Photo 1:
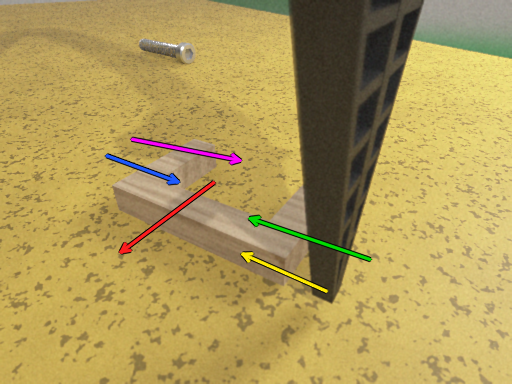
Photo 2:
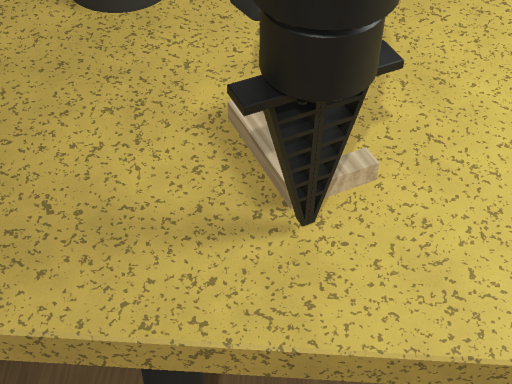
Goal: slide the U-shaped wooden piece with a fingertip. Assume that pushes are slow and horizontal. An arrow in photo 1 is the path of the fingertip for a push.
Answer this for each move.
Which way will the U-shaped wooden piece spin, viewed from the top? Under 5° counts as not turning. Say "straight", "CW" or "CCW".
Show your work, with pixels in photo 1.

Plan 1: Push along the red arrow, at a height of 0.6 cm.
Center of mass: [219, 203]
Path: [213, 182] to [121, 251]
Looking along the push, its line passes 1.6 cm right of the center of mass.
Pushing on the right turns it counterclockwise.
Answer: CCW
